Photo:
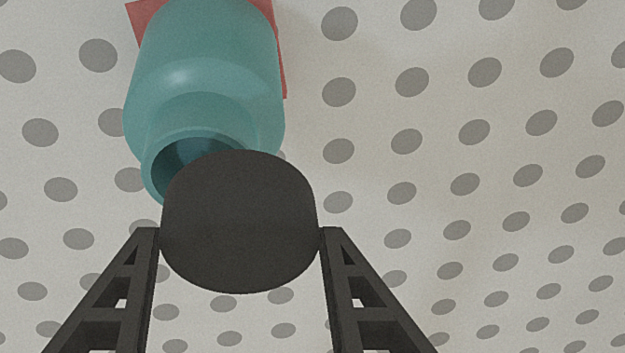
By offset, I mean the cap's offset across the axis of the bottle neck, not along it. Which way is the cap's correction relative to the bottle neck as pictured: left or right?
Left
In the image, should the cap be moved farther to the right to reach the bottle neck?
No
